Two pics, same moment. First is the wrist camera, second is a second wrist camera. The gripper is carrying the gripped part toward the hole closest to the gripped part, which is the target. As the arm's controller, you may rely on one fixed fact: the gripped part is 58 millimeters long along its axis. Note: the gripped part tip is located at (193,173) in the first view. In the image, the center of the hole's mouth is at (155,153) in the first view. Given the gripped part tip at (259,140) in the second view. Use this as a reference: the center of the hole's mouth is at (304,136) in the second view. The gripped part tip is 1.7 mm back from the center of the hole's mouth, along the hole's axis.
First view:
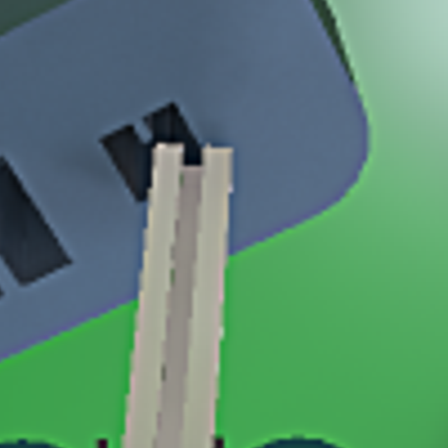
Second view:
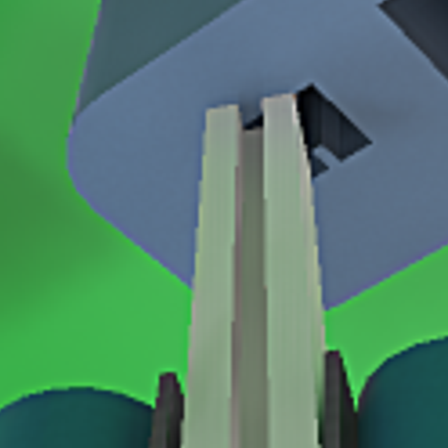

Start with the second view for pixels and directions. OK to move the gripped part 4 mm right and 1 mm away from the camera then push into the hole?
No. Swing the gripped part's tail end 2 deg left and 16 deg away from the camera, pivoting on its tip. Roll it 28 deg counterclockwise, as seen from its tail end. Then make that move, and guide it straight in.

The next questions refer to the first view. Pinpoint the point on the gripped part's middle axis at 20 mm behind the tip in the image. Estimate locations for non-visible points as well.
(182,302)

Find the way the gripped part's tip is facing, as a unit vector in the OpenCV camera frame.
[0.12, -0.71, 0.69]

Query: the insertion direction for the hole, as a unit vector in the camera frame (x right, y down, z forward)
[0.02, -0.52, 0.86]

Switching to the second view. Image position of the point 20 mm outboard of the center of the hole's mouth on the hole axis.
(300,285)

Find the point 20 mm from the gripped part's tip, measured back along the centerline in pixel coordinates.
(260,239)

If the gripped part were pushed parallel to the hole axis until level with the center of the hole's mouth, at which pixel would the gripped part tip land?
(259,129)

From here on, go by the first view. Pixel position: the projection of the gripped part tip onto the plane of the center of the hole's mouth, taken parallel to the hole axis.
(192,166)

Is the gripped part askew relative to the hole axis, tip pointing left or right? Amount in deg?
8 deg right

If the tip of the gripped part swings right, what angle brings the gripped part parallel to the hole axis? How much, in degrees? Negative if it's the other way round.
-8
